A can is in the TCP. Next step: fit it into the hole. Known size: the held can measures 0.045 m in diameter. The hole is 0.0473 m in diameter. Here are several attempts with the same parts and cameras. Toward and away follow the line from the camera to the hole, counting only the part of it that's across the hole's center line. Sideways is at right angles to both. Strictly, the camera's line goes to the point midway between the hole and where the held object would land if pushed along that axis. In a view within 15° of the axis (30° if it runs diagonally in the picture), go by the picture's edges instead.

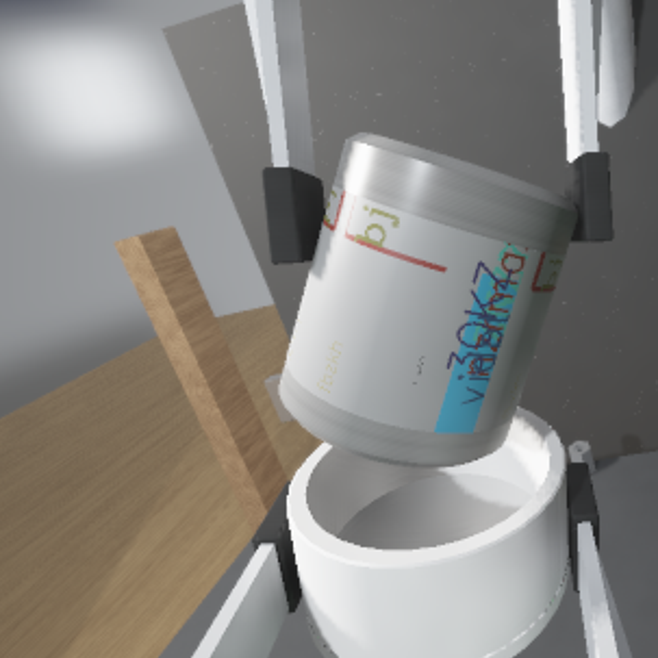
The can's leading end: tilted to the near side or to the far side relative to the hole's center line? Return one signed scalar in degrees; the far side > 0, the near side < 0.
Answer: -2

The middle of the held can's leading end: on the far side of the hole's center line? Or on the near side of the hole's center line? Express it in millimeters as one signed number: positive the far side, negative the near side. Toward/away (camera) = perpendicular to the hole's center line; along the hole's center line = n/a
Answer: 4.0

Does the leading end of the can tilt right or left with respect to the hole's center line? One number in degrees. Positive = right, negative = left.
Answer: -21

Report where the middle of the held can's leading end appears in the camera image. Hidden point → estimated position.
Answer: (398, 411)

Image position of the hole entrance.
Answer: (432, 460)

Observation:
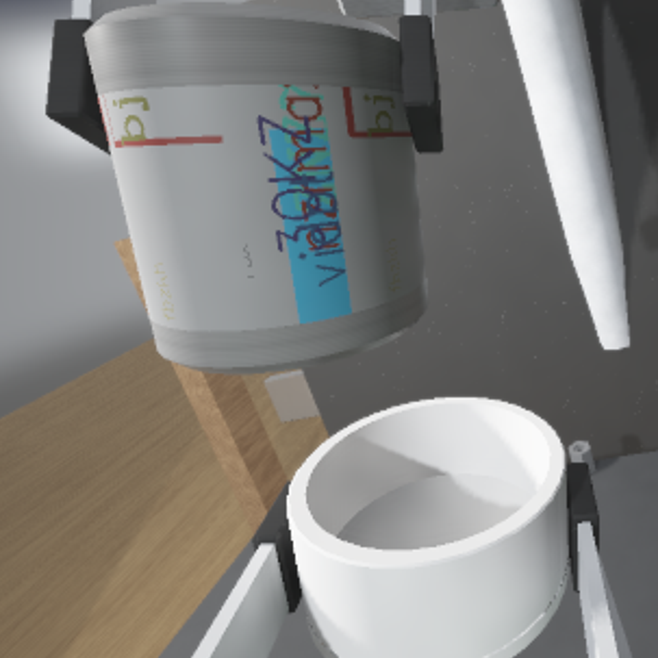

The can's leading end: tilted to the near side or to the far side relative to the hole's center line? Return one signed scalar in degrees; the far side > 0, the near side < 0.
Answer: 0

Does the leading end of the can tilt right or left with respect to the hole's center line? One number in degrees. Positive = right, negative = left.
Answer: 0

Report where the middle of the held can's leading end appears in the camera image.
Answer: (306, 325)

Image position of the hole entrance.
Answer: (432, 460)

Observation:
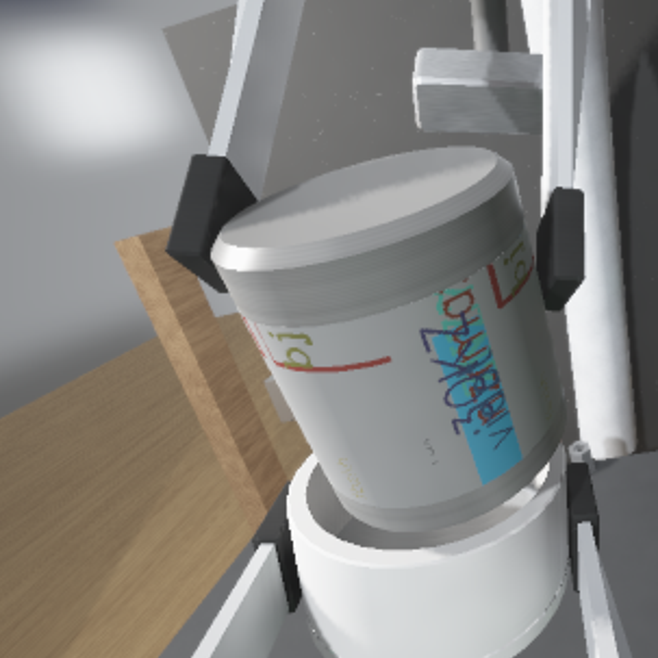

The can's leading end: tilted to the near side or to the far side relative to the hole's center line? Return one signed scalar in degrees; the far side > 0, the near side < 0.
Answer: 10

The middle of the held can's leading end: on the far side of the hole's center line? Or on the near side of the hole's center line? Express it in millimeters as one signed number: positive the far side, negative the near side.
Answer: -3.5

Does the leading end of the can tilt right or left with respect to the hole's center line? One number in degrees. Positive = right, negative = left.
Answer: 12

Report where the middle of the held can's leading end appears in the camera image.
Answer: (453, 433)

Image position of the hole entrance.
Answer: (432, 460)

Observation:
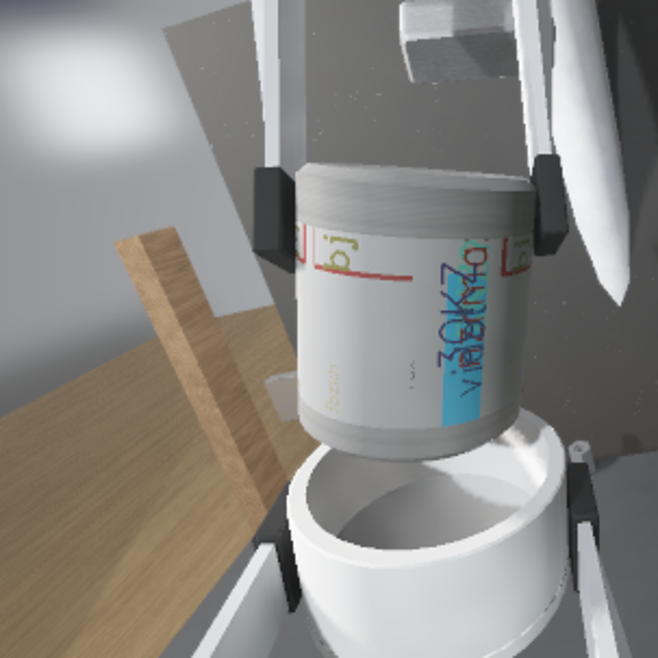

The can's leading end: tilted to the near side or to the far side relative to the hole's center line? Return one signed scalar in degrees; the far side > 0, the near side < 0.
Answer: -1

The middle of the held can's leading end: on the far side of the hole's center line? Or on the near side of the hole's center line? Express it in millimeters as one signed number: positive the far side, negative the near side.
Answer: 9.3

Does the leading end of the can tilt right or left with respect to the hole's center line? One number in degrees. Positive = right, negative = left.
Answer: -7

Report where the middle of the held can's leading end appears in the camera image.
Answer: (414, 409)

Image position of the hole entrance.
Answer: (432, 460)

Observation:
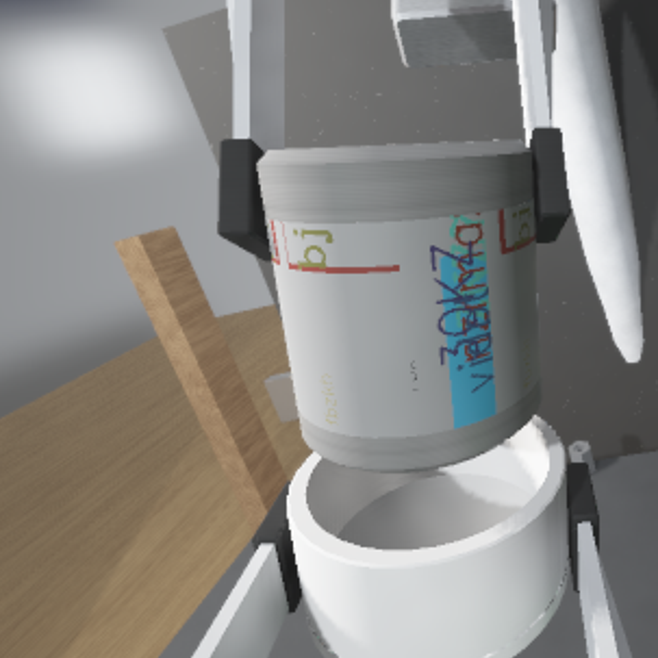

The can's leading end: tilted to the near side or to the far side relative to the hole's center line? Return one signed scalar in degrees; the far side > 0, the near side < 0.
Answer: 0

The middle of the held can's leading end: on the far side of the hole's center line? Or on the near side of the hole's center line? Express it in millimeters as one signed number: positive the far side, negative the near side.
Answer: 0.0

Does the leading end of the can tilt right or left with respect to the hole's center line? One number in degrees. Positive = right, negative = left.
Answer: 0

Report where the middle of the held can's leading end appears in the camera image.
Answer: (427, 408)

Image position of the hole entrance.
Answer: (432, 460)

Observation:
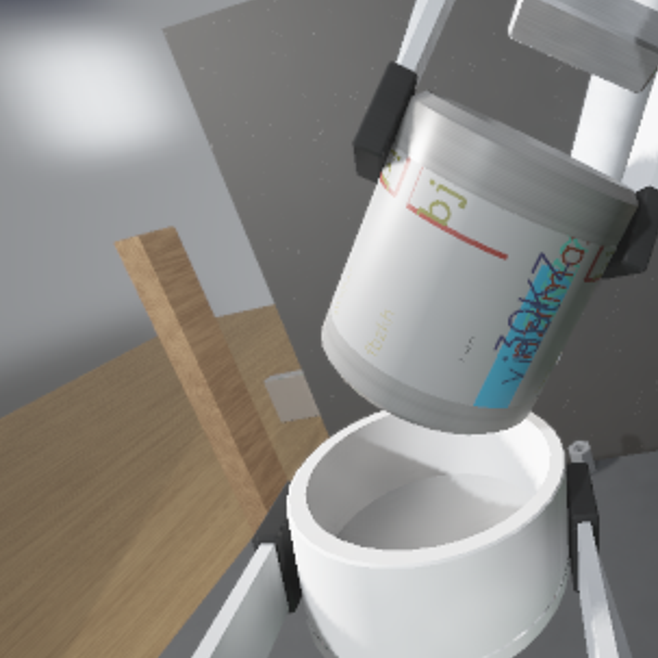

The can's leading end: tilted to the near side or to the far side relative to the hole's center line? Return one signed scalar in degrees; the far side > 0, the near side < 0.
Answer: 8

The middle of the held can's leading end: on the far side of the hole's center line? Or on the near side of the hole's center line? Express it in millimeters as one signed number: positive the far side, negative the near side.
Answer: 7.1

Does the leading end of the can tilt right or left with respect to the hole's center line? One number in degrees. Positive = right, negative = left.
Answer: -26

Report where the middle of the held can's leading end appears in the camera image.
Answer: (430, 367)

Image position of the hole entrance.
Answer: (432, 460)

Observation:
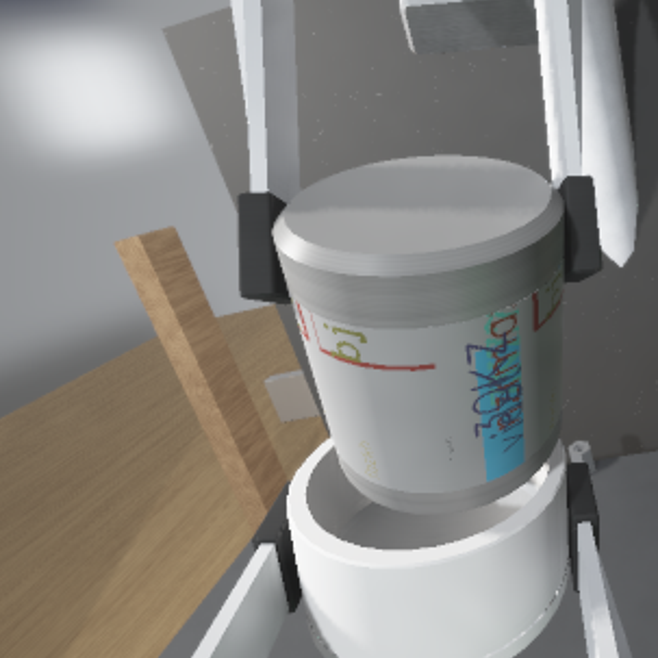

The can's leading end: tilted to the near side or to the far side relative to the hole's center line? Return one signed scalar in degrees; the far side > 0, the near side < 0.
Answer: 15

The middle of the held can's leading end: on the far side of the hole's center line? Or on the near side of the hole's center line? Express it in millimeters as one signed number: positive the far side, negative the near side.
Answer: 3.5

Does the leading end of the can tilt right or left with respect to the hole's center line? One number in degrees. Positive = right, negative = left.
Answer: 2

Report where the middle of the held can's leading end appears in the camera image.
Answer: (453, 423)

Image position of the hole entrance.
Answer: (432, 460)
